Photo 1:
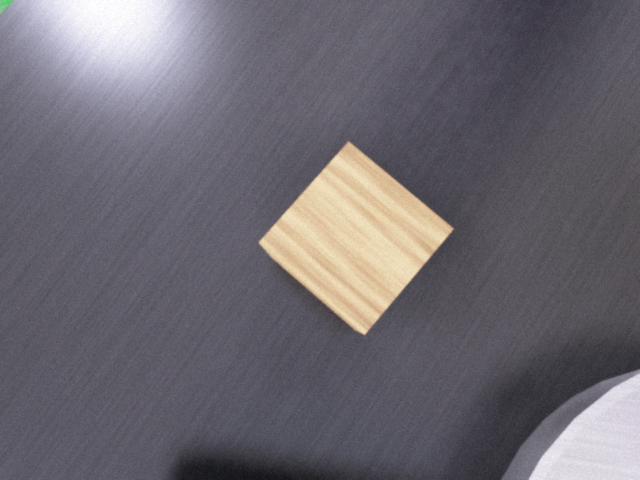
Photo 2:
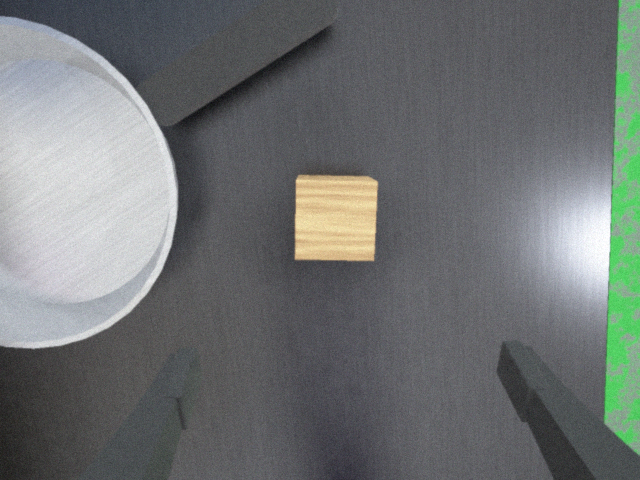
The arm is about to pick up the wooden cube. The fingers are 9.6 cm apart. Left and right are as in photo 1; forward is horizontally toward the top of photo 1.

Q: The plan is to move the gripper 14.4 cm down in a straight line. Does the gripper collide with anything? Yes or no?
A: Yes
